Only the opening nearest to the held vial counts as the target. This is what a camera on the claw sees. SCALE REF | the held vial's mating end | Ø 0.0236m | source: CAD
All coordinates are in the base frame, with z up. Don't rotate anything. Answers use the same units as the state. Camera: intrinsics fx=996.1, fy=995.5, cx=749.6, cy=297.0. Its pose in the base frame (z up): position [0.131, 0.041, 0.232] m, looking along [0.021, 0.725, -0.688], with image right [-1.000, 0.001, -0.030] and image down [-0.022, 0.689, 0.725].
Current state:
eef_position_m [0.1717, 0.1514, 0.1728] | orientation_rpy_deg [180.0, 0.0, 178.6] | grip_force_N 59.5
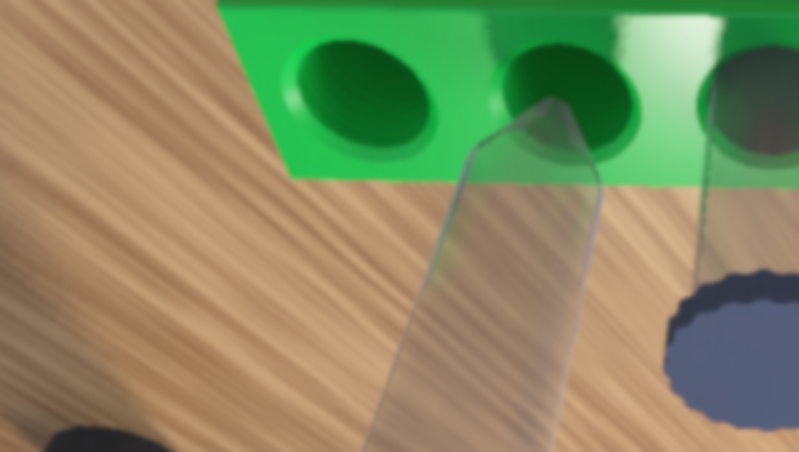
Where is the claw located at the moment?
[0.1717, 0.1514, 0.1728]
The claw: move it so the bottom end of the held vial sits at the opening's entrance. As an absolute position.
[0.1701, 0.1519, 0.1703]
